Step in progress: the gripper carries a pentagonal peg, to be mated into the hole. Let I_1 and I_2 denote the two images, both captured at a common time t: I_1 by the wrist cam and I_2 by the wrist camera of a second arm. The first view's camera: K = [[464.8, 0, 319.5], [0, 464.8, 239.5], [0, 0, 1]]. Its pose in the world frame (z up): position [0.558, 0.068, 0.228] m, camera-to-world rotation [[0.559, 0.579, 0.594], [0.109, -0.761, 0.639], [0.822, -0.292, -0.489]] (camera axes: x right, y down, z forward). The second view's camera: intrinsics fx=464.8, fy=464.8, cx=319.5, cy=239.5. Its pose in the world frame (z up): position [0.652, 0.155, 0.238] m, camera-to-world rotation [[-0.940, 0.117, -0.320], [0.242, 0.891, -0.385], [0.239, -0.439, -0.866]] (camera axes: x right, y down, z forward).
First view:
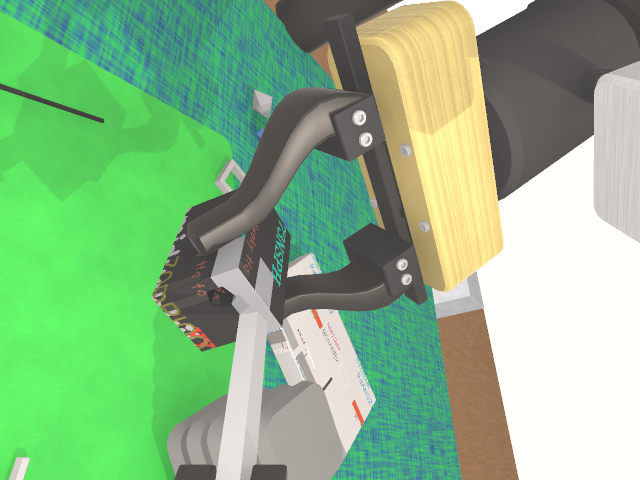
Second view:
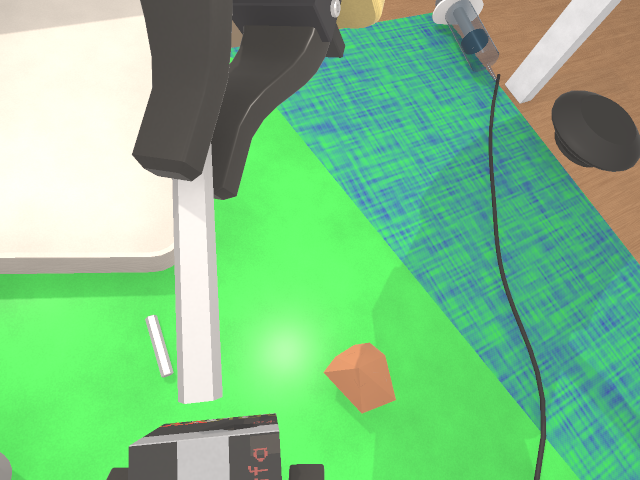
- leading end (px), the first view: (252, 321)
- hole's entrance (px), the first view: (221, 297)
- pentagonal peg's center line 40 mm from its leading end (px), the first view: (238, 441)
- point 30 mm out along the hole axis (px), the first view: (201, 375)
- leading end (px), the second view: (200, 400)
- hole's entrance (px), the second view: (239, 426)
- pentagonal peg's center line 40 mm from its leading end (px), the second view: (193, 220)
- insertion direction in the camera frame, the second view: [0.08, 0.97, -0.24]
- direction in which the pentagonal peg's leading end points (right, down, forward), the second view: [0.09, 0.97, -0.21]
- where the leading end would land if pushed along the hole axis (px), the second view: (200, 435)
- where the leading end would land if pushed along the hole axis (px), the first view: (254, 305)

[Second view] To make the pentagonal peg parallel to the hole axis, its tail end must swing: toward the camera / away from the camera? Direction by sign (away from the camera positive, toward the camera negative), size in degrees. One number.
+2

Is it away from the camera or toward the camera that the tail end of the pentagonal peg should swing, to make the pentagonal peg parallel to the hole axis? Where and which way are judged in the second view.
away

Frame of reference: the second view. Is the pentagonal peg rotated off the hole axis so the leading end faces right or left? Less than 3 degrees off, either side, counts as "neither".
neither

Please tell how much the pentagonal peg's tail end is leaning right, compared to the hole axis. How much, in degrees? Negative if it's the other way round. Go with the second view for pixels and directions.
-1

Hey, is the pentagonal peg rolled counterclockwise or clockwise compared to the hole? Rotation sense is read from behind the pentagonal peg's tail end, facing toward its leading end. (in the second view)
clockwise

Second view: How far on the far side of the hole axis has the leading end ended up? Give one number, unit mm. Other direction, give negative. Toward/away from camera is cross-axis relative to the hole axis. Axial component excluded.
-7.6

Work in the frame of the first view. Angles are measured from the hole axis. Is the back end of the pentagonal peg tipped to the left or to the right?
right
